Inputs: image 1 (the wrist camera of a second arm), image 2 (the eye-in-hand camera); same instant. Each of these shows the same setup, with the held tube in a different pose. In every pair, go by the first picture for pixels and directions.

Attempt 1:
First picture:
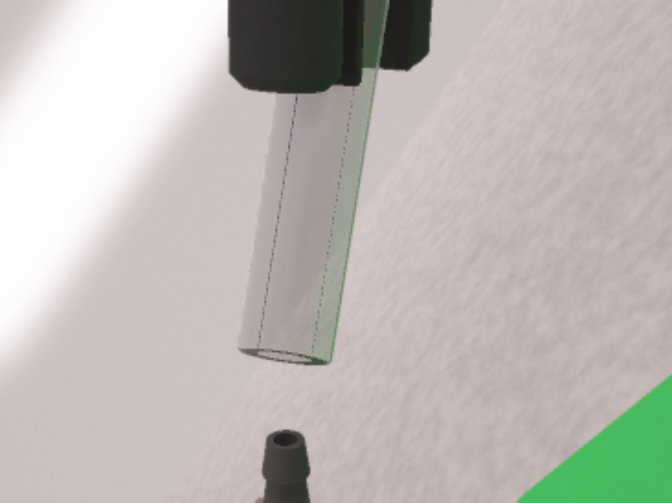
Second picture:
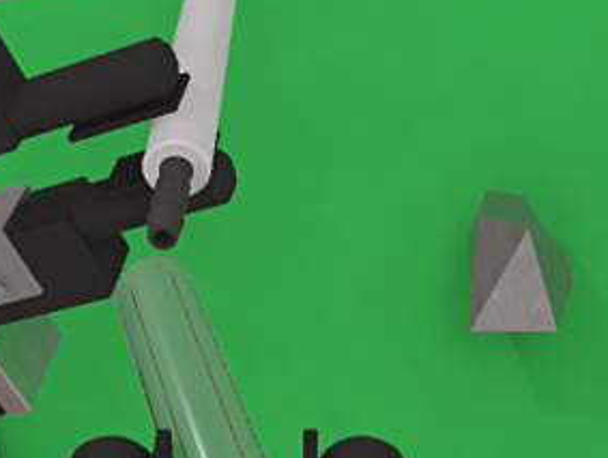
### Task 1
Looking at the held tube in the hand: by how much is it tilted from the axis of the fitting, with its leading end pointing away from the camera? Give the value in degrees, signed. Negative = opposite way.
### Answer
-18
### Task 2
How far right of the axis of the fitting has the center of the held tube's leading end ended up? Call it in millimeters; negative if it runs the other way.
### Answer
0.0
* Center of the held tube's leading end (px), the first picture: (284, 356)

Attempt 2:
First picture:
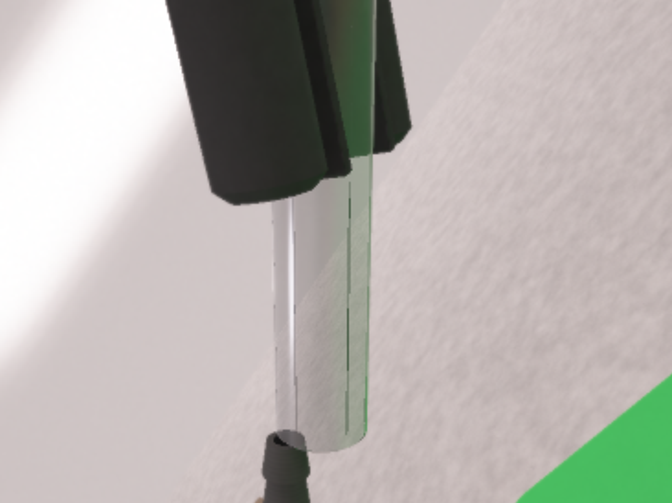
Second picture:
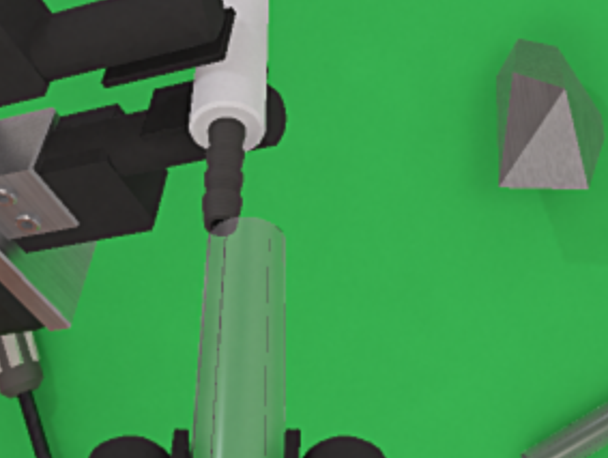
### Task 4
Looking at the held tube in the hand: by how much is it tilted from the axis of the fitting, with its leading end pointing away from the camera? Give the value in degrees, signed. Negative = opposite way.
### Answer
0
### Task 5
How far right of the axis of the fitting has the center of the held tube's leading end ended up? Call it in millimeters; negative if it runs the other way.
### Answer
4.4
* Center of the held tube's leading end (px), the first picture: (321, 430)

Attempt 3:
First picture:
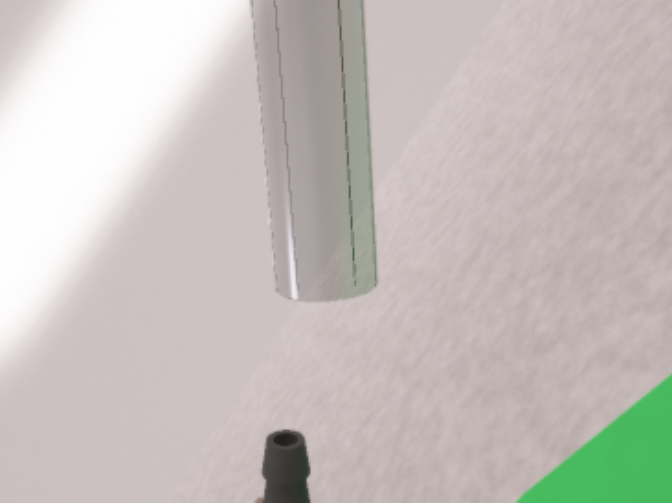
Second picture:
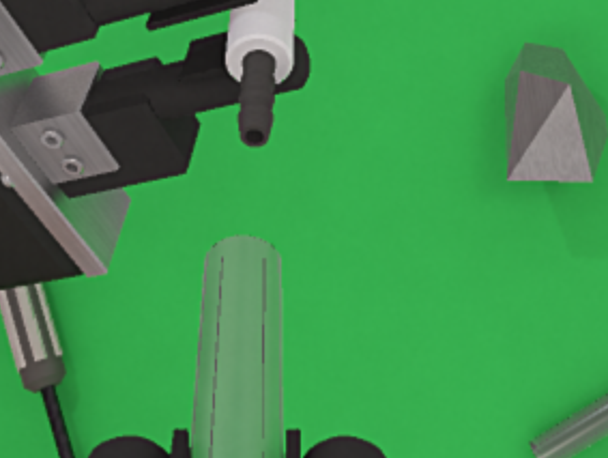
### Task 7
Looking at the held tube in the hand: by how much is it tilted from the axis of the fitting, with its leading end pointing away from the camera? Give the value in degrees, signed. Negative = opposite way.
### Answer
-4
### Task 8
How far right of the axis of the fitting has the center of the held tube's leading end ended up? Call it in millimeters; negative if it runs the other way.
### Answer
4.8
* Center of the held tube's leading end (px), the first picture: (326, 287)

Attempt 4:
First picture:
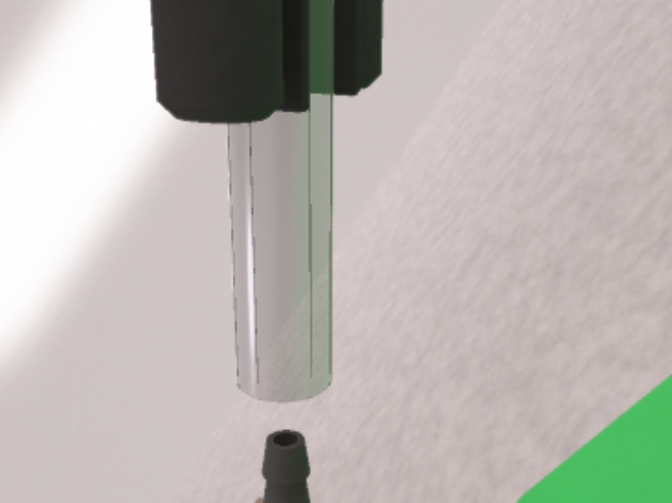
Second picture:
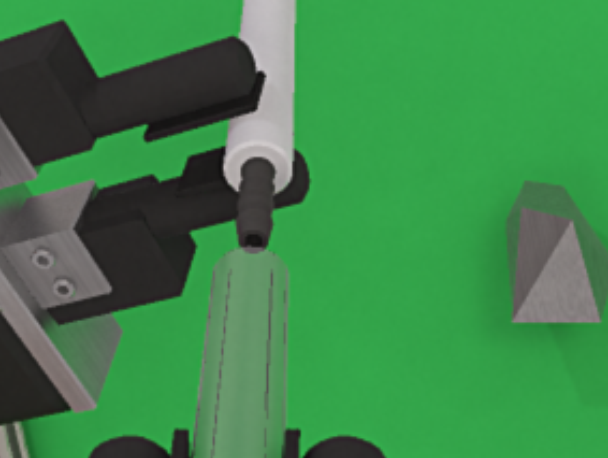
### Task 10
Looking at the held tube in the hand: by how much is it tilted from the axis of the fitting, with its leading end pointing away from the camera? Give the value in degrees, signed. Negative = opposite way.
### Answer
0
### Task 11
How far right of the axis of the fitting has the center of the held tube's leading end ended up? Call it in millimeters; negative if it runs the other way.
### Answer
0.0
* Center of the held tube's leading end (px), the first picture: (284, 381)
